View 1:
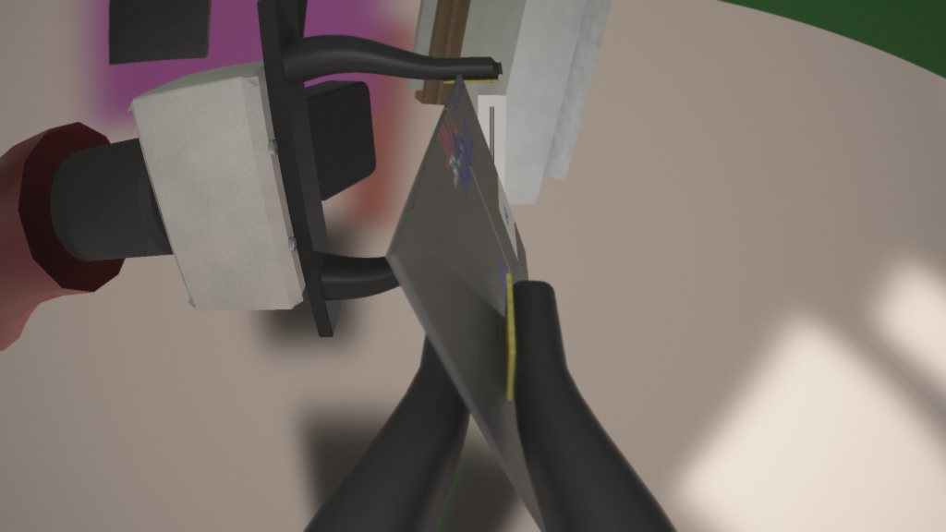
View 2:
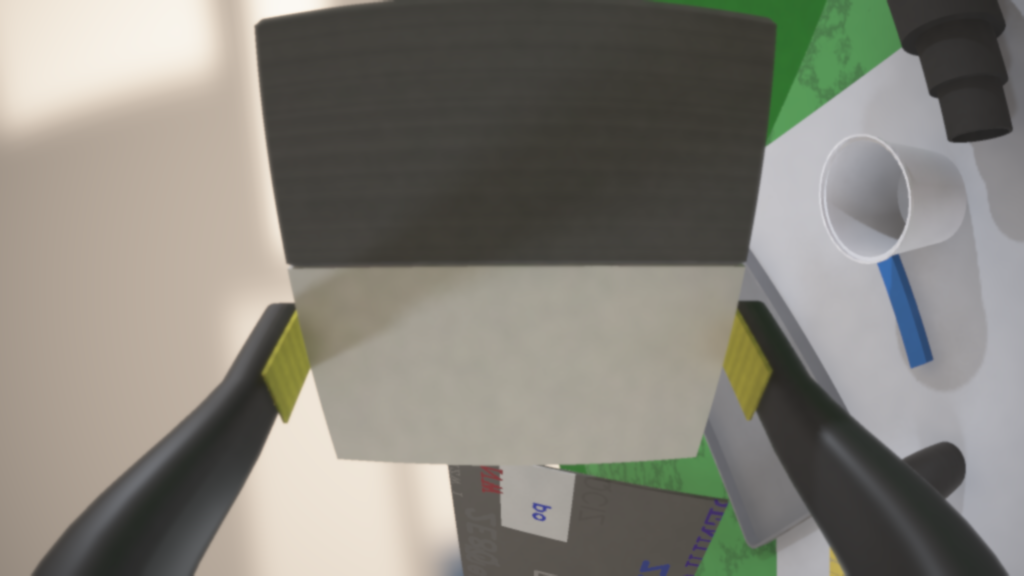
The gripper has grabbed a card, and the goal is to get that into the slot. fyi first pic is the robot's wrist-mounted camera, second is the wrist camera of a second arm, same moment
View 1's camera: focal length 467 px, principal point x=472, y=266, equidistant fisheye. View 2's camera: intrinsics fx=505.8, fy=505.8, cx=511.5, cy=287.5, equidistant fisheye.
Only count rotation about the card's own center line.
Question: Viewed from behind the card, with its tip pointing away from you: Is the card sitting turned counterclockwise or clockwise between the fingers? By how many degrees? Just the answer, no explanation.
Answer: 19 degrees counterclockwise

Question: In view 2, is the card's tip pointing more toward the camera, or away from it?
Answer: Toward

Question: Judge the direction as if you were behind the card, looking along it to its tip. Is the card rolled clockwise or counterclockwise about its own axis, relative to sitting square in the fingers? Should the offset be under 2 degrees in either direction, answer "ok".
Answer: Counterclockwise
